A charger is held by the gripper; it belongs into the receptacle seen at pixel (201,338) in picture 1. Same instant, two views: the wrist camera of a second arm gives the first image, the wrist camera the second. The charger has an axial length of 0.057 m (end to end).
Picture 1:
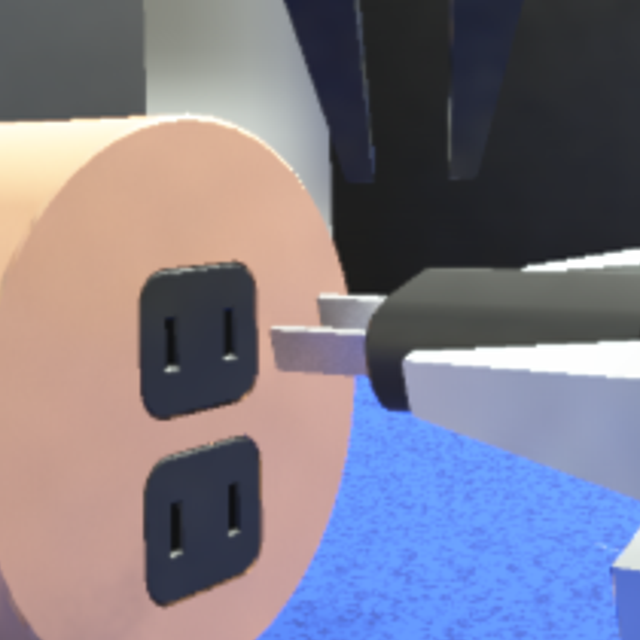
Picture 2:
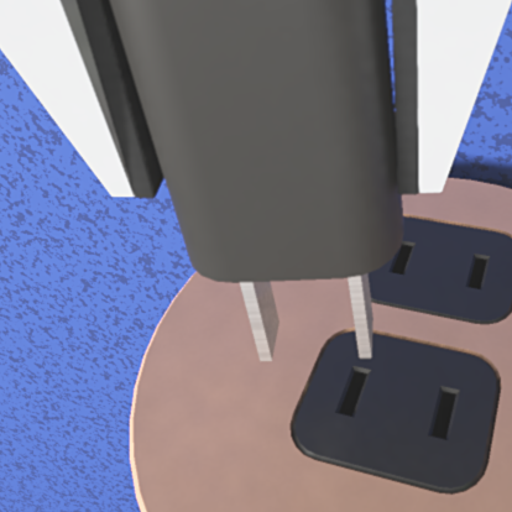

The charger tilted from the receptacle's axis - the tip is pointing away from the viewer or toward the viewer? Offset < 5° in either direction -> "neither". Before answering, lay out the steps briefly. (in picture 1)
Tip at (297, 331)
30 mm back along its center line: (483, 341)
If it were straight, that would be at (478, 341)
The difference has a component of 4.9 px away from the viewer
At about 3.58 px/mm, that's 4.9 / 3.58 = 1.4 mm
Its rear end leans asin(1.4 / 30) = 3° that way, so its tip points toward the viewer
=> neither
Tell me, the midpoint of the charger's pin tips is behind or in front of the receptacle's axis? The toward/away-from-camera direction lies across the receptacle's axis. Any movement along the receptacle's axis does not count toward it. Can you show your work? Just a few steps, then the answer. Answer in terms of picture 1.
Picture 1: tip at (297, 331), receptacle at (201, 338)
Picture 2: tip at (318, 341), receptacle at (398, 401)
Let g be the gap along the axis, d the offset away from picture 1's camera, and s the offset downward in picture 1
s ≈ -1.8 mm
In picture 1 it looks 13.8 mm out along the axis: 0.76 g + 0.64 d = 13.8
In picture 2 it looks -10.1 mm across the axis (right is positive): -0.9 d + 0.44 s = -10.1
Solving: g = 9.4 mm, d = 10.3 mm
=> Behind
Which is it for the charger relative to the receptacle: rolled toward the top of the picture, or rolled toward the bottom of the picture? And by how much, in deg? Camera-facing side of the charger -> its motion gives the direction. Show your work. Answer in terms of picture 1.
Across its tip, its midline runs from (294, 311) to (301, 351)
Matched to the receptacle, that would run from (297, 309) to (298, 352)
So it's rolled about 15° toward the bottom of the picture
=> 15° down
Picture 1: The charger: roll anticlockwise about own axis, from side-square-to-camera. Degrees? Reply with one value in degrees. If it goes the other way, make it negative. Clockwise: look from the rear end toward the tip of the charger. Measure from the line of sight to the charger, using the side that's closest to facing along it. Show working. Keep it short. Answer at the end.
Across its tip, its midline runs from (294, 311) to (301, 351)
Square to the camera, that would run from (299, 309) to (296, 353)
So it's rolled about 23° anticlockwise
=> 23
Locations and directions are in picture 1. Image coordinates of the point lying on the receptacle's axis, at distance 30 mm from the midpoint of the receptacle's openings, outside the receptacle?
(377, 349)
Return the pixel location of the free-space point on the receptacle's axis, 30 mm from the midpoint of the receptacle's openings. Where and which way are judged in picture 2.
(391, 237)
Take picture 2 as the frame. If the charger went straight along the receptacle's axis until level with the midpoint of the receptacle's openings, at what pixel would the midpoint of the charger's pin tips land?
(324, 385)
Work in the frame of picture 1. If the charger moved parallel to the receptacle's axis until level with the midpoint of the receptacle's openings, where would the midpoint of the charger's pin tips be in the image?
(247, 328)
